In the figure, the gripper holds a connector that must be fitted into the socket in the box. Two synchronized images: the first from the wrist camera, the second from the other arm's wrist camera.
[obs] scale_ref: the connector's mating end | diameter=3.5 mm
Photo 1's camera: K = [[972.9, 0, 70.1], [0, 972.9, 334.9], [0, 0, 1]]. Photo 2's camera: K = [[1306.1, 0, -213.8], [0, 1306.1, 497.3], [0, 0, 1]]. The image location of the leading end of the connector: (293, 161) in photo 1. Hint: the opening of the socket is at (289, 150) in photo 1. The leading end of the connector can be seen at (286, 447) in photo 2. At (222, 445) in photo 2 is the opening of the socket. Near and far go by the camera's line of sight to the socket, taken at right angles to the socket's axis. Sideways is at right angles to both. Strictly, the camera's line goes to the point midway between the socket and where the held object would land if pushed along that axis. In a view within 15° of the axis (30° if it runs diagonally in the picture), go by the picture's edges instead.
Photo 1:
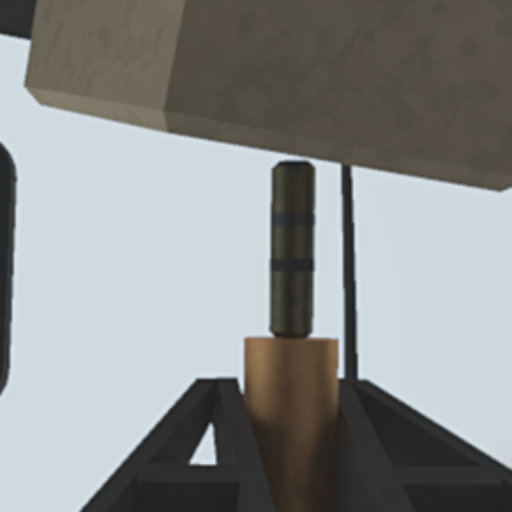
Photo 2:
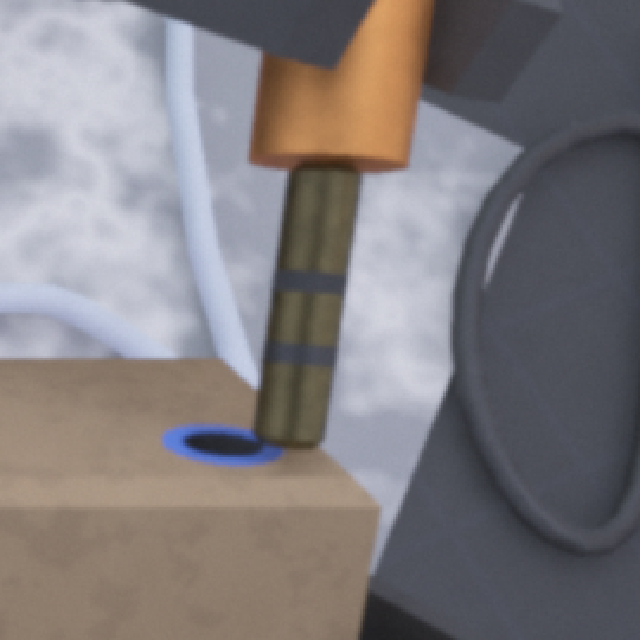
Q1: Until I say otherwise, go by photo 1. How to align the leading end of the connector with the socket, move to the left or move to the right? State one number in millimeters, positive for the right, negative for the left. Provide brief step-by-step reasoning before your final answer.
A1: Tip at (293, 161), socket at (289, 150)
Gap along the axis ≈ 0.8 mm
Pushed straight in, it lands at (295, 151)
Its miss has a component of 6.7 px to the right
Scale that way ≈ 13.13 px/mm
Offset = 6.7 / 13.13 = 0.5 mm
Answer: -0.5

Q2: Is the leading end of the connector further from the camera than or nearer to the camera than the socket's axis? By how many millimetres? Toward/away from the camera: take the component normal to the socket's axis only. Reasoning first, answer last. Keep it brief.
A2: Photo 1: tip at (293, 161), socket at (289, 150)
Photo 2: tip at (286, 447), socket at (222, 445)
Let g be the gap along the axis, d the offset away from photo 1's camera, and s the offset to the right in photo 1
s ≈ 0.5 mm
In photo 1 it looks 0.8 mm out along the axis: 1.0 g - 0.01 d = 0.8
In photo 2 it looks 3.1 mm across the axis (right is positive): 0.8 d + 0.59 s = 3.1
Solving: g = 0.8 mm, d = 3.5 mm
Answer: 3.5 mm further

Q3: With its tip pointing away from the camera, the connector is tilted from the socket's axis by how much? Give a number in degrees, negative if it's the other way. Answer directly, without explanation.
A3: +9
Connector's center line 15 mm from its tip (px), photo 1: (290, 350)
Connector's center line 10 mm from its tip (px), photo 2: (314, 246)
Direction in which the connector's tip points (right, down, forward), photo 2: [-0.09, 0.99, 0.14]
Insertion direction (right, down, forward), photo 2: [0.00, 0.93, 0.38]
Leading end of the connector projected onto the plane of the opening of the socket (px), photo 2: (284, 462)

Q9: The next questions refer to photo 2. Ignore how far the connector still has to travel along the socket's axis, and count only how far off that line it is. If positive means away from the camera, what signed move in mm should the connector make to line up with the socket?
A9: +1.6 mm

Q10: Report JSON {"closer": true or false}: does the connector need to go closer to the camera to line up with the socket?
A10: {"closer": false}
